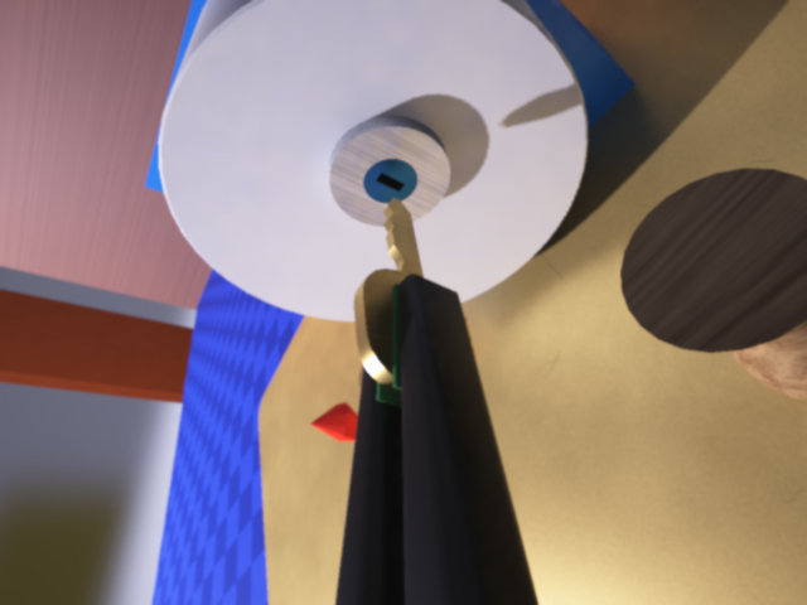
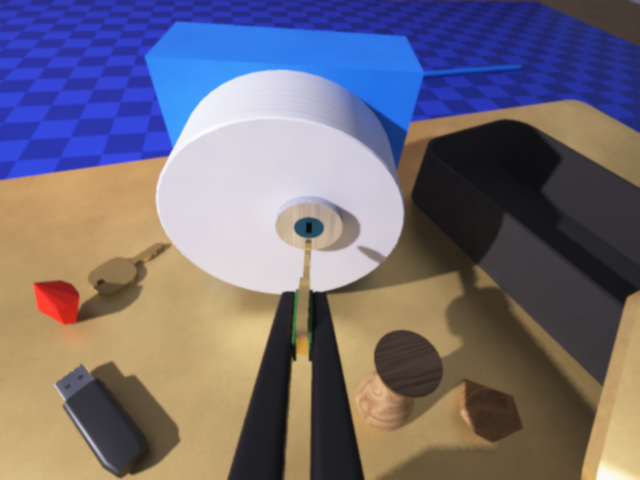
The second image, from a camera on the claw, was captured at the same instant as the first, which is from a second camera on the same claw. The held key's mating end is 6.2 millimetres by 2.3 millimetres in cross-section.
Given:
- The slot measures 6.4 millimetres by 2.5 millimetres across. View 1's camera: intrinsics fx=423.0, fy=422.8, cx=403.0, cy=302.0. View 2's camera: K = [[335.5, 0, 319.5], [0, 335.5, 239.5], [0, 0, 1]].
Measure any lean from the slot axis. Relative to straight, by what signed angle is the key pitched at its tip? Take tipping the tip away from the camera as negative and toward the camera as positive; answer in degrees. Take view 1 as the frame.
+2°
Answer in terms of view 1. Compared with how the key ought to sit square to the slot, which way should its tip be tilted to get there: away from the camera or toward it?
Away from the camera
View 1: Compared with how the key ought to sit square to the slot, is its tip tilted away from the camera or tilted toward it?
Toward it
